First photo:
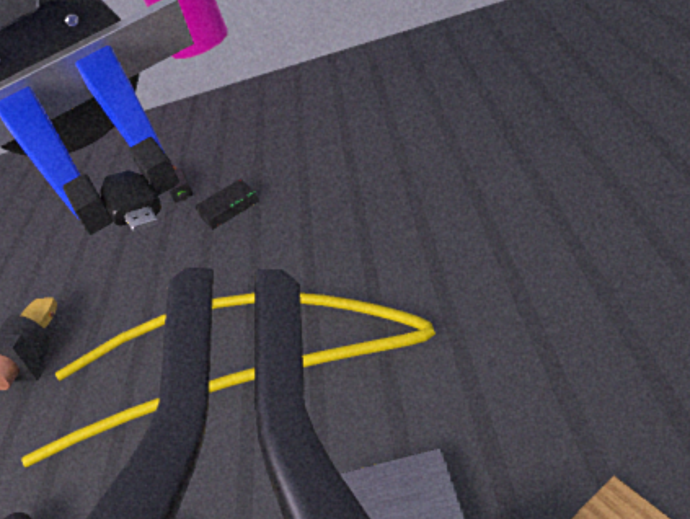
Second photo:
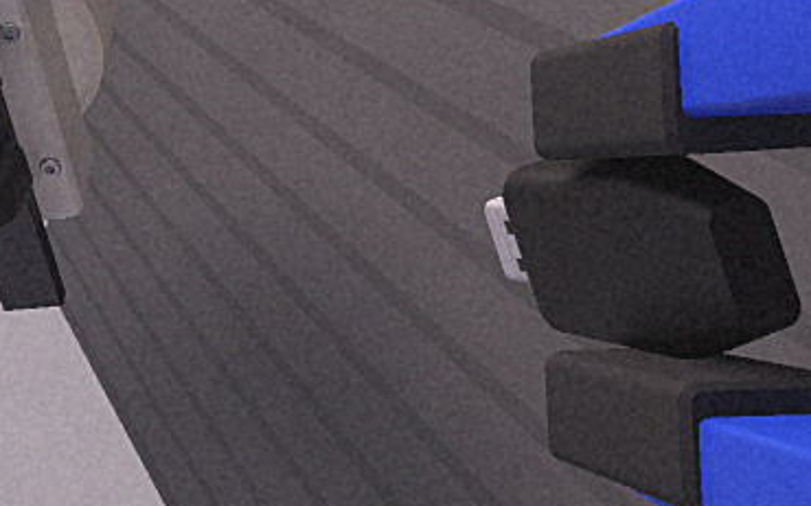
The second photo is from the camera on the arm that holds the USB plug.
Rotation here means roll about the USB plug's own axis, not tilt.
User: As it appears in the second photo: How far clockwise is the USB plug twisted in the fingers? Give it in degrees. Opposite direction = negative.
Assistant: -16

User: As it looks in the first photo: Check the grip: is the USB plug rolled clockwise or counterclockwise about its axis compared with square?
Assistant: clockwise
